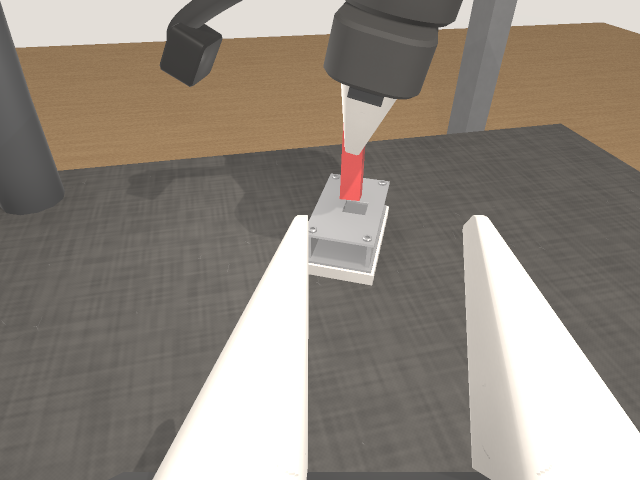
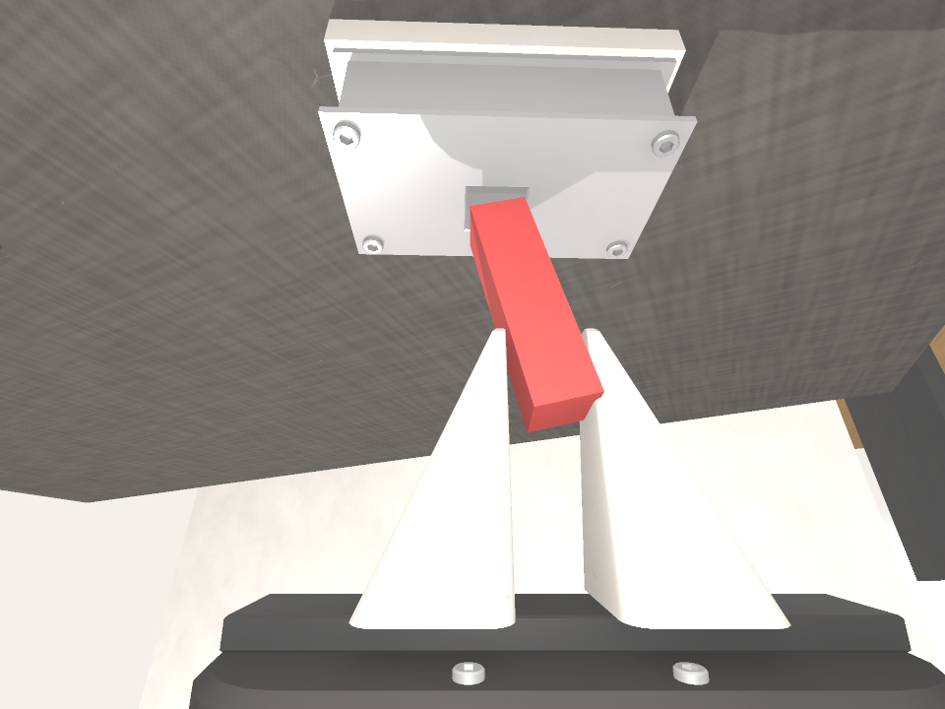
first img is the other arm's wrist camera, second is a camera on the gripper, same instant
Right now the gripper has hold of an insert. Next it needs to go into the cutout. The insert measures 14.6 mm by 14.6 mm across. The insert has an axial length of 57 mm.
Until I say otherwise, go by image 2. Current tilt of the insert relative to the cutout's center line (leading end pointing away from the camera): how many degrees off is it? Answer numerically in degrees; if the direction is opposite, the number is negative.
1.3
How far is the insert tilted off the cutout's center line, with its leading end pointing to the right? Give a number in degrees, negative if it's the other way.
-13.1
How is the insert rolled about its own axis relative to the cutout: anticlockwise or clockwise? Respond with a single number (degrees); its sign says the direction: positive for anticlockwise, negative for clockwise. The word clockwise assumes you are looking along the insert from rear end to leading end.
1.6
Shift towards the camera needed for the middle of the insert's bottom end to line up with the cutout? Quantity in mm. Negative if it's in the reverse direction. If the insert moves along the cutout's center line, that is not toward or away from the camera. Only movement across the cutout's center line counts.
-4.1
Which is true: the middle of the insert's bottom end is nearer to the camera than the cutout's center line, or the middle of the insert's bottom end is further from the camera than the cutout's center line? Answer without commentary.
nearer
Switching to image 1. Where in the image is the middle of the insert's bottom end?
x=350, y=196
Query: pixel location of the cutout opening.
x=355, y=207
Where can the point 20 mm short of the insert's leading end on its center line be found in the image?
x=352, y=170
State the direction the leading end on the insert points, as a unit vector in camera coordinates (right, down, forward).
[-0.03, 0.91, 0.41]
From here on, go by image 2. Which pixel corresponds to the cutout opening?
x=495, y=210
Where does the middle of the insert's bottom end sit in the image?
x=496, y=222
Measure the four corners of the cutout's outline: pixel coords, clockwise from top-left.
x=466, y=187, x=527, y=188, x=520, y=231, x=465, y=230
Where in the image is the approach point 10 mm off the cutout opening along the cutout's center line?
x=495, y=237
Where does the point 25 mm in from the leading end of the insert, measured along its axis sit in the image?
x=521, y=294
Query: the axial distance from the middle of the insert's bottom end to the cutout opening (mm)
8.5 mm
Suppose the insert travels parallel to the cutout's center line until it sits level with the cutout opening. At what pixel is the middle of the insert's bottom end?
x=495, y=199
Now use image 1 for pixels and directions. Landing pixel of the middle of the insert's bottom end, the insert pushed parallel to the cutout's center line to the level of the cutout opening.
x=350, y=206
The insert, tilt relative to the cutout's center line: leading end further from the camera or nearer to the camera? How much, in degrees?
nearer, 13.2 deg
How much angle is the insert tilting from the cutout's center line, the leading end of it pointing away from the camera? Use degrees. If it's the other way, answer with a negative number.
-13.2
